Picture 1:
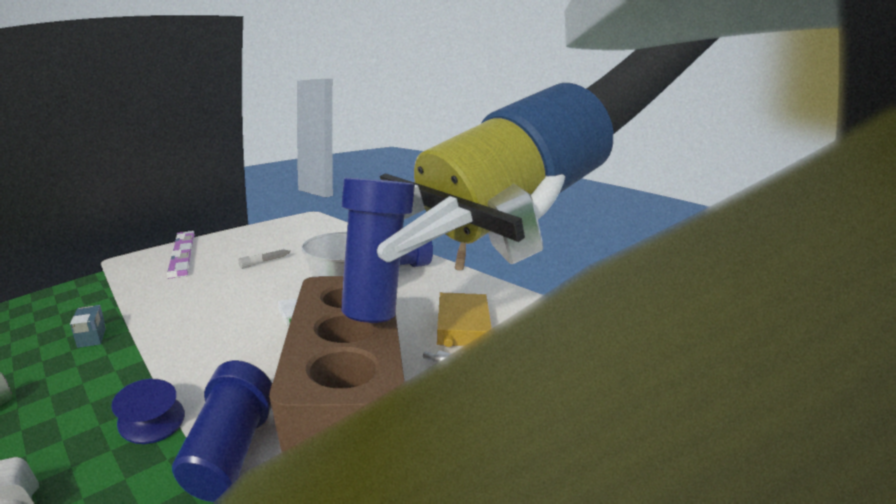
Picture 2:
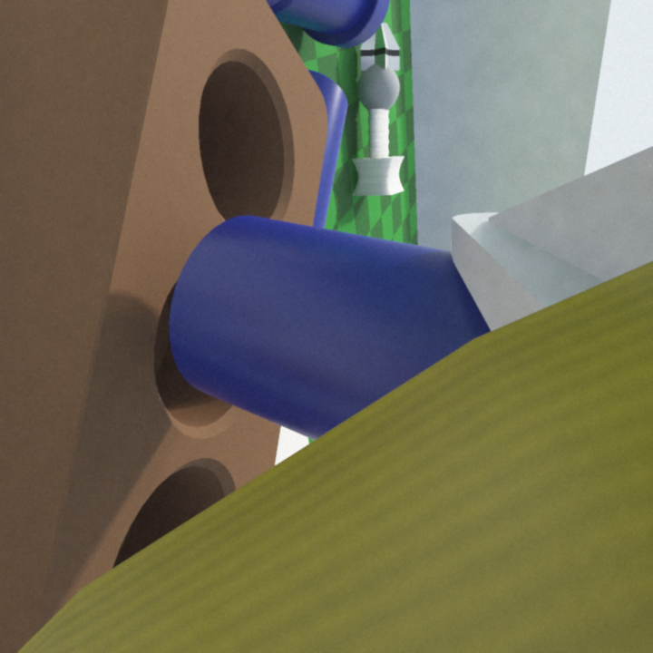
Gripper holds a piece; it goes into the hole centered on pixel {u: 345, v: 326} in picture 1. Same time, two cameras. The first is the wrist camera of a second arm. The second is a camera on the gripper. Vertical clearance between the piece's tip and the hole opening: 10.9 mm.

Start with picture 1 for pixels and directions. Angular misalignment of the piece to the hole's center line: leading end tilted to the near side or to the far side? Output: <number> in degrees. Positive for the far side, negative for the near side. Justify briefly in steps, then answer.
Leading end at [368, 315]
50 mm back along its center line: [374, 231]
If it were straight, that would be at [366, 234]
The difference has a component of 4.6 px to the far side
At about 0.55 px/mm, that's 4.6 / 0.55 = 8.4 mm
Its tail end leans asin(8.4 / 50) = 10° that way, so its leading end points to the near side
Answer: -10
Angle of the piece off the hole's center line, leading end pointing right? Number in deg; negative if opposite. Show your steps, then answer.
Leading end at [368, 315]
50 mm back along its center line: [374, 231]
If it were straight, that would be at [366, 234]
The difference has a component of 8.8 px right
At about 1.78 px/mm, that's 8.8 / 1.78 = 4.9 mm
Its tail end leans asin(4.9 / 50) = 6° that way, so its leading end points left
Answer: -6
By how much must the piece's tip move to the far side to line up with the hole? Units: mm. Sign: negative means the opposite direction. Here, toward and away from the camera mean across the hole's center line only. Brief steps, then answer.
Picture 1: leading end at [368, 315], hole at [345, 326]
Picture 2: leading end at [232, 304], hole at [220, 344]
Let g be the gap along the axis, d the offset away from picture 1's camera, and s the offset to the right in picture 1
s ≈ 14.1 mm
In picture 1 it looks 5.9 mm out along the axis: 0.87 g + 0.49 d - 0.01 s = 5.9
In picture 2 it looks -7.2 mm across the axis (down is positive): 1.0 d - 0.01 s = -7.2
Solving: g = 10.9 mm, d = -7.1 mm
Answer: 7.1
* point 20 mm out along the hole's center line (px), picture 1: [343, 296]
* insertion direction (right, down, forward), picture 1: [-0.05, 0.94, 0.35]
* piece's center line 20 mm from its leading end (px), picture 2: [327, 333]
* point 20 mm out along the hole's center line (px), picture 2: [305, 355]
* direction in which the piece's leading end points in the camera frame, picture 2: [-0.85, -0.25, 0.47]
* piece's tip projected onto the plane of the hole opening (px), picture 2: [183, 300]
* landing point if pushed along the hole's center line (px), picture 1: [368, 331]
